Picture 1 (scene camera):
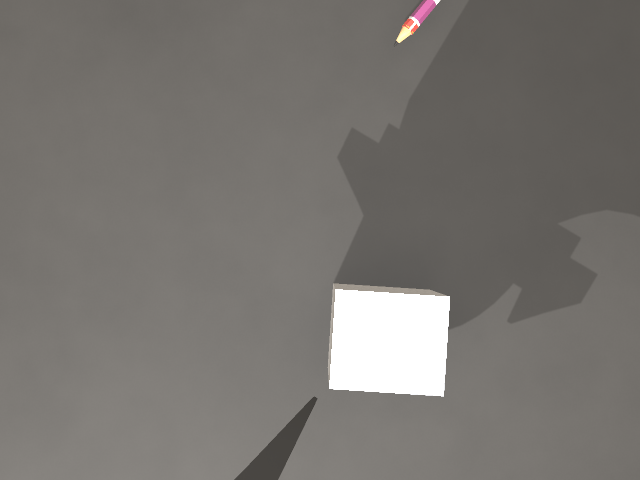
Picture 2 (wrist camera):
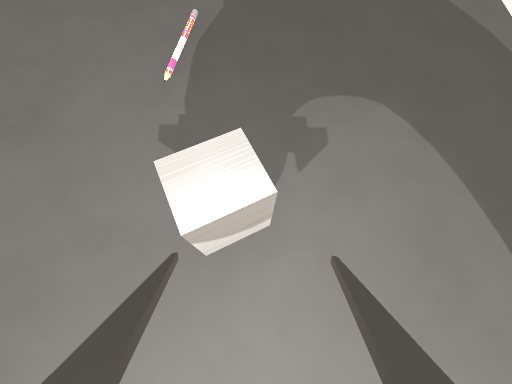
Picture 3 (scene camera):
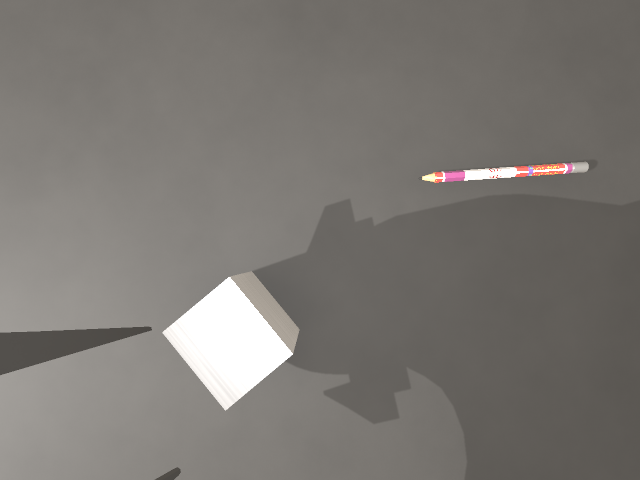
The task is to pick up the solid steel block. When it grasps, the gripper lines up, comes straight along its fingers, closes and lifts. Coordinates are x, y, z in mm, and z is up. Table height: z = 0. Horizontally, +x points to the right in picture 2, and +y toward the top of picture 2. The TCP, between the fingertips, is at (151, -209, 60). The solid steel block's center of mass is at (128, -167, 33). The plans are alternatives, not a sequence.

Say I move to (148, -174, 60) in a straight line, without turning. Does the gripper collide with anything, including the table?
Yes.

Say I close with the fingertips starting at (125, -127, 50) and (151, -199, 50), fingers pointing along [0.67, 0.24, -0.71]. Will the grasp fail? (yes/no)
no

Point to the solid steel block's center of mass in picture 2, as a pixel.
(221, 198)
